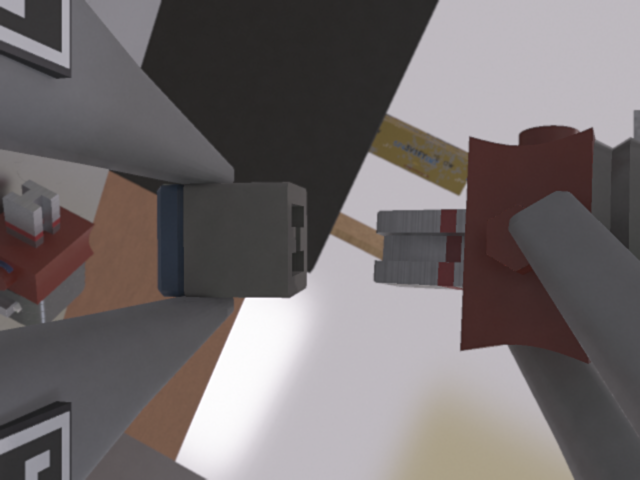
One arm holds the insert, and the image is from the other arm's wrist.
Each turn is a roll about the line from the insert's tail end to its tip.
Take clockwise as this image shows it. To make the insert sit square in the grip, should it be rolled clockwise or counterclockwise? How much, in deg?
Clockwise, 8°
